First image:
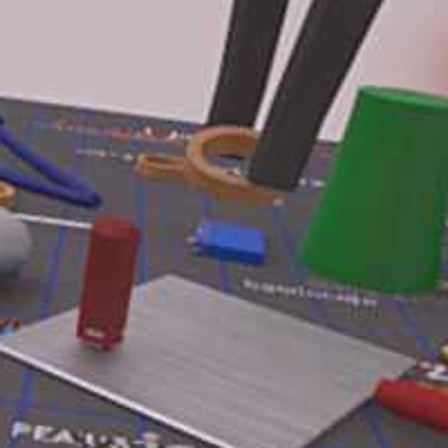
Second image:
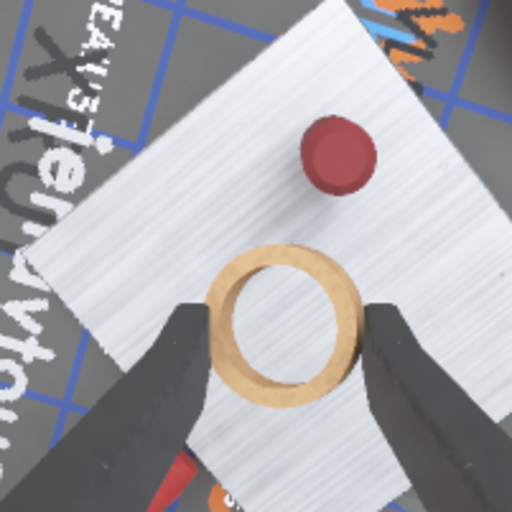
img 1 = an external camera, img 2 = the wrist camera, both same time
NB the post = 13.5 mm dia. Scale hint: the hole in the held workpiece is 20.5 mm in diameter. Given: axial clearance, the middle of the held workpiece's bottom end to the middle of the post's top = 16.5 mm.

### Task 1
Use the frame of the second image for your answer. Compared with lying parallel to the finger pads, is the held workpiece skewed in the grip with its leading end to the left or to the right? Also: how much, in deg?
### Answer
Right, 19 degrees
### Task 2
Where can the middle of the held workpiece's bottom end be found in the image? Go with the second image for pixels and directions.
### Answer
(289, 323)
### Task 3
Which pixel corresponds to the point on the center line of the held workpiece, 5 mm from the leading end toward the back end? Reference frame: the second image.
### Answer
(279, 326)
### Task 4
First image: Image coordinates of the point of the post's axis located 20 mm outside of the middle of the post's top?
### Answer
(129, 147)
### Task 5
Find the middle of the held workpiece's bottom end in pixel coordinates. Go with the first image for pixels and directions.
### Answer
(235, 176)
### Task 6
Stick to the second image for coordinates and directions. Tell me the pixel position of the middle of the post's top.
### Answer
(339, 158)
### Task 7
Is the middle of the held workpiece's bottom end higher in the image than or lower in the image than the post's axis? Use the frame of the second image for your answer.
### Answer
Lower
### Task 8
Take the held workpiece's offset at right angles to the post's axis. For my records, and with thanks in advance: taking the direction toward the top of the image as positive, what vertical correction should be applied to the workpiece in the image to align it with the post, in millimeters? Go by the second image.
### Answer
+26.4 mm
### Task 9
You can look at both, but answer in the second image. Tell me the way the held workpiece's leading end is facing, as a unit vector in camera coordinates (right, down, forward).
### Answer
[0.32, -0.11, 0.94]
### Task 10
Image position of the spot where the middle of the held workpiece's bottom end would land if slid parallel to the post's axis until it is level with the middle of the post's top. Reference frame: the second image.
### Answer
(289, 304)
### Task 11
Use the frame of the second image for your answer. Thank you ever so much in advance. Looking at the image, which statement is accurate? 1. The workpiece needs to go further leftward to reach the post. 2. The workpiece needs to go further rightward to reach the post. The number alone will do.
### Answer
2
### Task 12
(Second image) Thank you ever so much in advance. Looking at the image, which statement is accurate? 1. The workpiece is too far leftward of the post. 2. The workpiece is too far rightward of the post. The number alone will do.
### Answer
1
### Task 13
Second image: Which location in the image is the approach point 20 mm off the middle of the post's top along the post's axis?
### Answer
(345, 167)
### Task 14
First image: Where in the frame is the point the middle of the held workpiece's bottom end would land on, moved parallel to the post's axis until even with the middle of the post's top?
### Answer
(223, 237)
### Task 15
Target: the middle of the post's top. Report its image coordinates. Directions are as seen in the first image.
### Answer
(117, 222)
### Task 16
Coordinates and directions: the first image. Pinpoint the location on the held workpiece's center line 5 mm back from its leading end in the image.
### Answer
(239, 159)
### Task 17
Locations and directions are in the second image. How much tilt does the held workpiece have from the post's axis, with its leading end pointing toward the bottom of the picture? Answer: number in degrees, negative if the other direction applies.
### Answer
7
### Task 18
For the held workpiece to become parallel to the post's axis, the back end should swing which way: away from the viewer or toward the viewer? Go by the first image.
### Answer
Away
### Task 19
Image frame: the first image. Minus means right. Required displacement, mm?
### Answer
27.8 mm
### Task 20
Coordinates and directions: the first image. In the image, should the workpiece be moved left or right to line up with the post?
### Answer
Left
